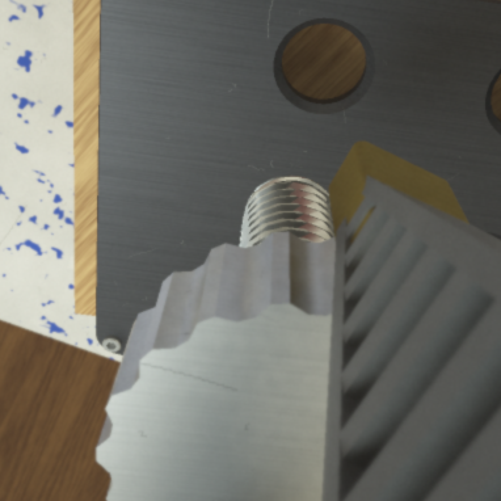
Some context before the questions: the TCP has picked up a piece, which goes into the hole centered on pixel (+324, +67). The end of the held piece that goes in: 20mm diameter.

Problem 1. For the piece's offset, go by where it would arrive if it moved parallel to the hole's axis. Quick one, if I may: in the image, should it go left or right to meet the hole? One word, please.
right
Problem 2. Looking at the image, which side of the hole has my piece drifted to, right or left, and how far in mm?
Left, 8.2 mm
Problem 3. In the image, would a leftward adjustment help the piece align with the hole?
No
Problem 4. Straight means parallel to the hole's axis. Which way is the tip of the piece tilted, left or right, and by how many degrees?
Left, 2 degrees
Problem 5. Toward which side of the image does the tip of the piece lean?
Left
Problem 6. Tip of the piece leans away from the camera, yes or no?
Yes
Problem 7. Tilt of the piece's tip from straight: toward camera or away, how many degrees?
Away, 5°
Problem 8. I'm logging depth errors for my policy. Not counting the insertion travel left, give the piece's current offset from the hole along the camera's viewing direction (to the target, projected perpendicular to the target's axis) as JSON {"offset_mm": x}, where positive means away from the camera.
{"offset_mm": 17.2}
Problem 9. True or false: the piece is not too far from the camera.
False
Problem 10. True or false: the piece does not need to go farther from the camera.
True
